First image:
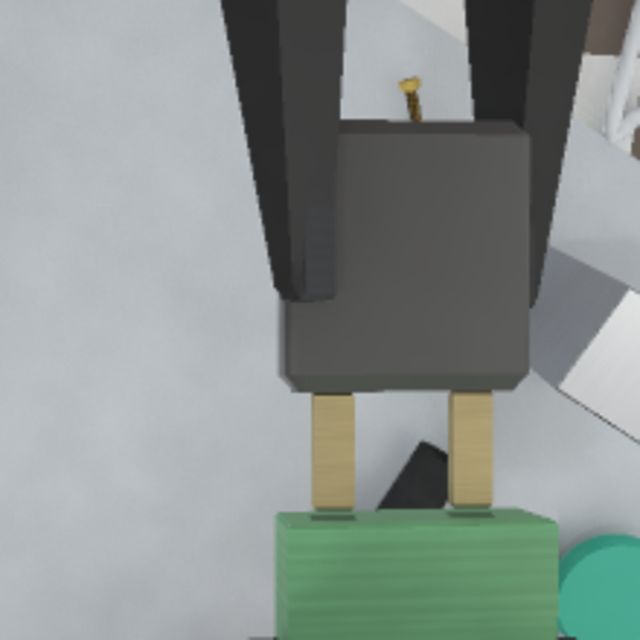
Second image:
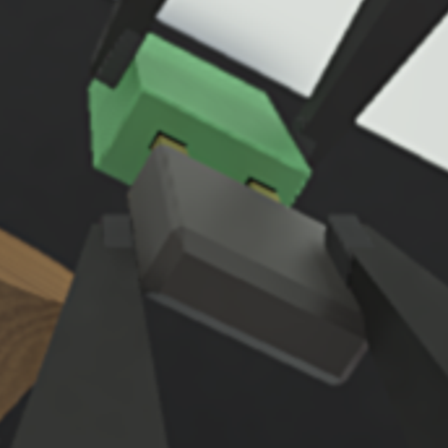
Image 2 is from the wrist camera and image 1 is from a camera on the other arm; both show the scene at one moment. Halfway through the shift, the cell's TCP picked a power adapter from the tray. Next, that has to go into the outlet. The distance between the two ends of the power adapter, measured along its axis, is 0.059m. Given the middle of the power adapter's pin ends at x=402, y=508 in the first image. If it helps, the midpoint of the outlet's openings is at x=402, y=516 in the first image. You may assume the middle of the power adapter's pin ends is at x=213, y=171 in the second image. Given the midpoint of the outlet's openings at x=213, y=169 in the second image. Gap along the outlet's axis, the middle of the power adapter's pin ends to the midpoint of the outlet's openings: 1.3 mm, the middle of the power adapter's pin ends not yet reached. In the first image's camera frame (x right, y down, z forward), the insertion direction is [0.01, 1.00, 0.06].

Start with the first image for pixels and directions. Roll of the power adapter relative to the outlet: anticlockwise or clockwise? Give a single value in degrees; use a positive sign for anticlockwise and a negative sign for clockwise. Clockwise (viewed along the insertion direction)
0.0

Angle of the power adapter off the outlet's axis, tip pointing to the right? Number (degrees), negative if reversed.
0.0

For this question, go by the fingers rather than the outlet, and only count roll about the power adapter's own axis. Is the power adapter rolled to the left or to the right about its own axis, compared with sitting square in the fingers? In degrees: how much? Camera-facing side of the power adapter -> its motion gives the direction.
Left, 27.7°

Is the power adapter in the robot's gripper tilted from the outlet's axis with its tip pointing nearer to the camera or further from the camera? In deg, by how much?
Nearer, 0.2°
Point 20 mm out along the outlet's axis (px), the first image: x=401, y=389
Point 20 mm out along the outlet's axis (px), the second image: x=226, y=208
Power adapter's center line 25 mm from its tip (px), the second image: x=231, y=222
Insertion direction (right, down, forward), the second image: [-0.03, -0.28, 0.96]
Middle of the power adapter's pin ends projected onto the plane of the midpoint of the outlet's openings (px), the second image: x=212, y=169
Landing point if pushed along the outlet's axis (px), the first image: x=402, y=516
